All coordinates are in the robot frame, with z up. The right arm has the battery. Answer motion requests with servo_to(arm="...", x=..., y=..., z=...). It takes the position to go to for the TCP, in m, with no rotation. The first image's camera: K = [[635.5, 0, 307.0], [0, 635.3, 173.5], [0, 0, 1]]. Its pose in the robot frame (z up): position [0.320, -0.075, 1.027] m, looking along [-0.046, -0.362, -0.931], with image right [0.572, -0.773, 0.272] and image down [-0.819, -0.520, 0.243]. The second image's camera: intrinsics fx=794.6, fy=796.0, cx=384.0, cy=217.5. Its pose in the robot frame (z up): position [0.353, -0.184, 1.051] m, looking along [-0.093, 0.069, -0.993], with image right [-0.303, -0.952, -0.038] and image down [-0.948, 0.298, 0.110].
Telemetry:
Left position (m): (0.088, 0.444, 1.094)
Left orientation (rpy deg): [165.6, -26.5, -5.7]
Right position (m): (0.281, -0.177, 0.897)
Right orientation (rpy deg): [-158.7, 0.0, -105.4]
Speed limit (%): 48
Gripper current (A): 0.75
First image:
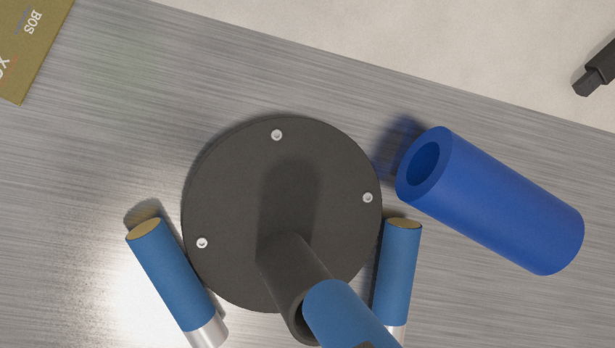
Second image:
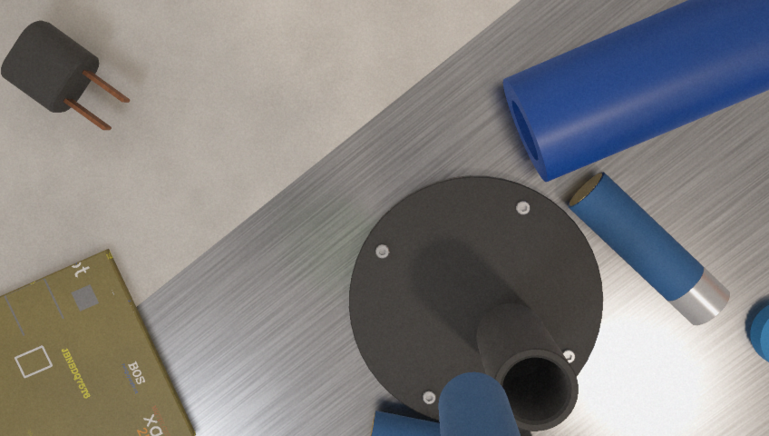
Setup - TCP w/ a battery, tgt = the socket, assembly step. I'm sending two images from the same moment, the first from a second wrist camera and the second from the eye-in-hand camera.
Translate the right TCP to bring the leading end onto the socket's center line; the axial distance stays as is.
servo_to(arm="right", x=0.268, y=-0.195, z=0.897)
